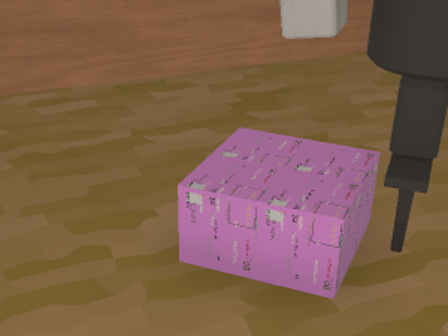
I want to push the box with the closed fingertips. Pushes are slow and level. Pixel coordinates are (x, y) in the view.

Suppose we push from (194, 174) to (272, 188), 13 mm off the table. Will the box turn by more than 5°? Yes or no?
Yes
